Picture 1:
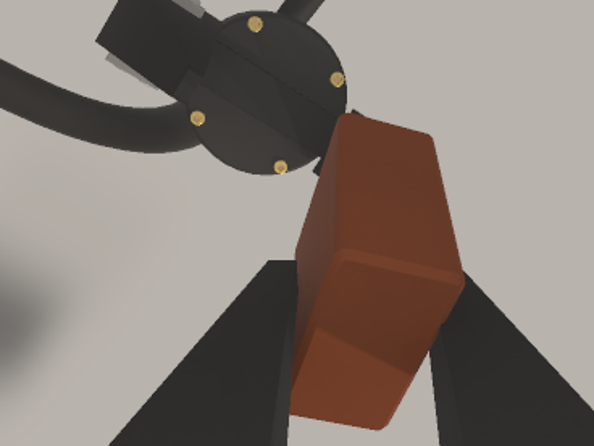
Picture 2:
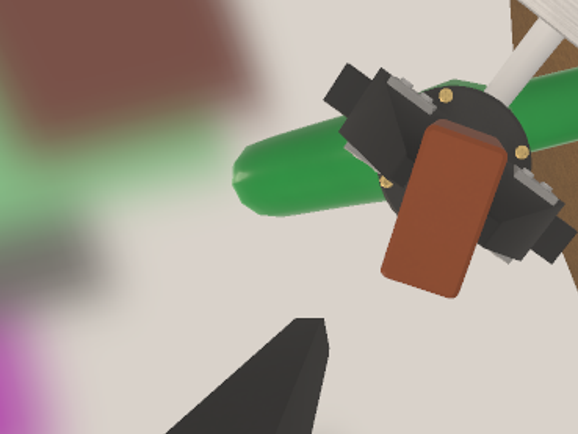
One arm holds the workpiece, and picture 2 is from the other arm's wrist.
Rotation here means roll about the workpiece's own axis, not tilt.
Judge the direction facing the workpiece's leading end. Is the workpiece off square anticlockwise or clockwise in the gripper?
anticlockwise
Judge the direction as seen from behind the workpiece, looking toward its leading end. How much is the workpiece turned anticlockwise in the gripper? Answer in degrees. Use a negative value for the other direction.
-17
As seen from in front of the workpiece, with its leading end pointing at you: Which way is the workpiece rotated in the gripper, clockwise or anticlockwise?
anticlockwise
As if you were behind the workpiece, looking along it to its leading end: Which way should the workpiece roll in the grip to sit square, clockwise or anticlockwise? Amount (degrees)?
17 deg anticlockwise
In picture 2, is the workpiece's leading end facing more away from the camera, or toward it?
toward
